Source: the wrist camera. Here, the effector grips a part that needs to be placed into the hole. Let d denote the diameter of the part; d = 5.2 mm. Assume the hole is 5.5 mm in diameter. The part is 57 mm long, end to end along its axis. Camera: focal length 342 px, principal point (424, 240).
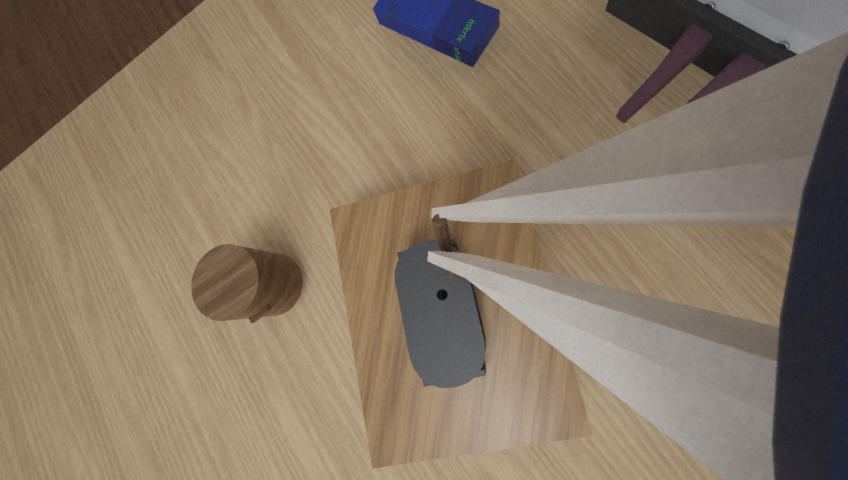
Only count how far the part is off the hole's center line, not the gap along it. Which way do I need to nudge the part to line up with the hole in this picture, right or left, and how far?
Left, 6.4 mm
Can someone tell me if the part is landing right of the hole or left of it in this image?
It's landing right of it.
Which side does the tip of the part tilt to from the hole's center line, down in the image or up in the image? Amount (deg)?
down, 17°
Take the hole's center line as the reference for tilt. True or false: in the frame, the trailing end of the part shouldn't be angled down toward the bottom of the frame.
False
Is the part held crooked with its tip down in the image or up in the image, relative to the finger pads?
down
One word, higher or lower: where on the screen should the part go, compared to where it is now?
lower
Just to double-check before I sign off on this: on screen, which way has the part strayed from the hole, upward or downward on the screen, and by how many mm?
Upward, 10.1 mm
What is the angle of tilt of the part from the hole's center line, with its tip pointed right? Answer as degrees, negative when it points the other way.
-1
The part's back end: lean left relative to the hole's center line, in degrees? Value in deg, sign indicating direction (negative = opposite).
-1
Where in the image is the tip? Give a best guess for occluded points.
(452, 274)
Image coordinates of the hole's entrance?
(442, 294)
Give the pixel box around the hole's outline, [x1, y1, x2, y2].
[436, 289, 447, 299]
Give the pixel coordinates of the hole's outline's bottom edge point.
(442, 299)
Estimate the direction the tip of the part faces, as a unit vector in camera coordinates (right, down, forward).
[0.16, 0.44, 0.89]
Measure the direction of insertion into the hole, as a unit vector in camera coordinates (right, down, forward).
[0.19, 0.15, 0.97]
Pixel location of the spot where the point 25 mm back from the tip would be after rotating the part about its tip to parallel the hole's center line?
(446, 270)
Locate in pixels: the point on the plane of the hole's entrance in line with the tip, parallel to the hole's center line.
(454, 275)
